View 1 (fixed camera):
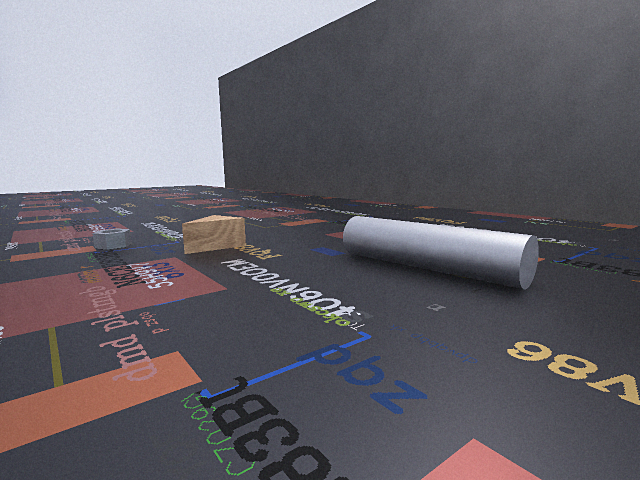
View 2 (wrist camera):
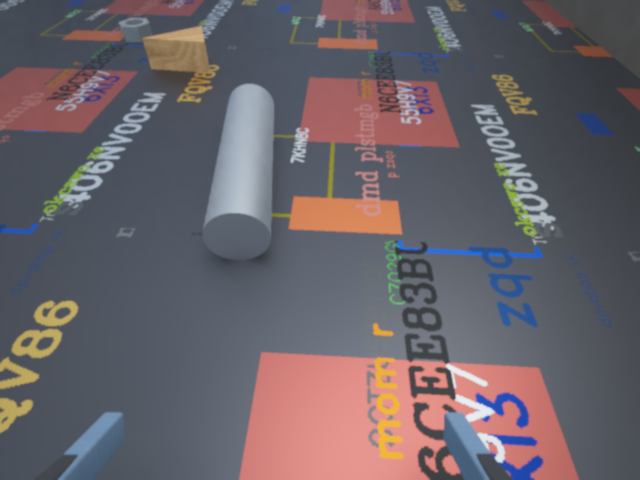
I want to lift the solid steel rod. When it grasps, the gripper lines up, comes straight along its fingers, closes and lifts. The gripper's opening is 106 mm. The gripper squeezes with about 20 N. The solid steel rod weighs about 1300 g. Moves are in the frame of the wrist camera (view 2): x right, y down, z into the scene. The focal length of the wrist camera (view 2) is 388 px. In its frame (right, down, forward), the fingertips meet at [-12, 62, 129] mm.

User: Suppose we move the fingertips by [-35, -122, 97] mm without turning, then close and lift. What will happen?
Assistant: The fingers miss it, and close on air.

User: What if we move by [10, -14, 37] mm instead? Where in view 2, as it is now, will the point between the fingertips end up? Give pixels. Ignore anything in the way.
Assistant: [314, 353]

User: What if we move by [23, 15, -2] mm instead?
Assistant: [352, 475]

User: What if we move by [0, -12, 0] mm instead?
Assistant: [284, 390]

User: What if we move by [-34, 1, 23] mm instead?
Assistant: [203, 400]

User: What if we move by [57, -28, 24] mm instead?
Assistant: [434, 326]

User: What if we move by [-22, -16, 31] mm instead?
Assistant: [237, 352]

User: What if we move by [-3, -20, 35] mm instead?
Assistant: [284, 339]
